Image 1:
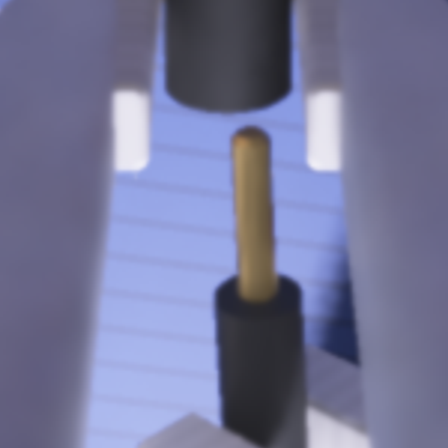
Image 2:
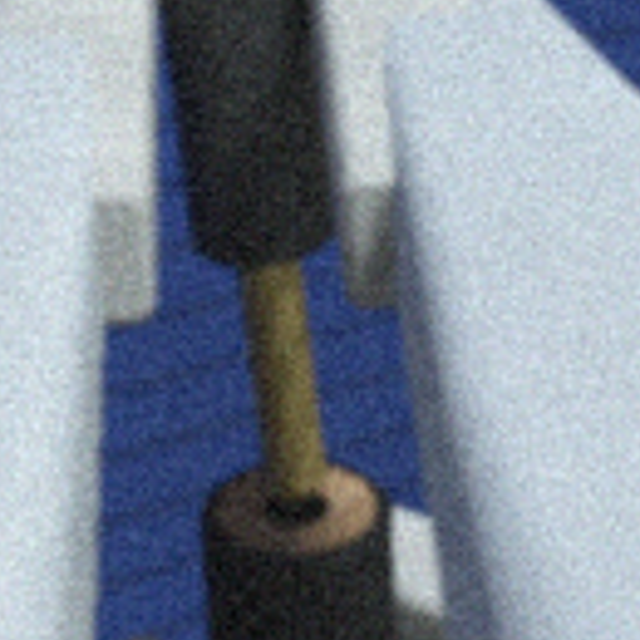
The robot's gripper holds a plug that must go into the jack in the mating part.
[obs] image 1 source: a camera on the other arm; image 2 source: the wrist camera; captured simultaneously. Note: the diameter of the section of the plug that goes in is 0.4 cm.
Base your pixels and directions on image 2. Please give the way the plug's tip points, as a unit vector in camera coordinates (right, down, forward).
[0.12, 0.93, 0.34]
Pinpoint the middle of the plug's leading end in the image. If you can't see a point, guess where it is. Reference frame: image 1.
(250, 132)
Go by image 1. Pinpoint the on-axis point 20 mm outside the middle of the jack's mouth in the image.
(229, 275)
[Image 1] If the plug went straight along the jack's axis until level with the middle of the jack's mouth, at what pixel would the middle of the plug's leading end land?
(249, 98)
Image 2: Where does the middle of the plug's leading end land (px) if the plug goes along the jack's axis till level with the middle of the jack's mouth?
(298, 534)
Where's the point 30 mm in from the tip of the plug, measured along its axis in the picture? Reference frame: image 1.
(263, 397)
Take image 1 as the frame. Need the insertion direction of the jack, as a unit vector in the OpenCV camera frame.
[0.00, -0.97, -0.26]
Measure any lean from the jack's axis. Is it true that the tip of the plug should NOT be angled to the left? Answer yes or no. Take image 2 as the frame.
no
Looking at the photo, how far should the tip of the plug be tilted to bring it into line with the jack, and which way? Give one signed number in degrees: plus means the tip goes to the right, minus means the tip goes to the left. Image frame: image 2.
-3.6°
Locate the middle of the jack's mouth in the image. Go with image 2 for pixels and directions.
(295, 508)
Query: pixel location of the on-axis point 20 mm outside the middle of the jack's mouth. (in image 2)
(281, 231)
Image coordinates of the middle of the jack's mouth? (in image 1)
(228, 89)
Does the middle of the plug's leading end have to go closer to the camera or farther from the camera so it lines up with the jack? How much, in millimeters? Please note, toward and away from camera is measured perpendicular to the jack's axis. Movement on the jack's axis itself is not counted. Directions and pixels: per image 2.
Farther, 2.9 mm
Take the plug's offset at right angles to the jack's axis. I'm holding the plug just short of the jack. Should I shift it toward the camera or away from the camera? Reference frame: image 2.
I should shift it away from the camera.
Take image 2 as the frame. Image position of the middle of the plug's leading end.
(296, 485)
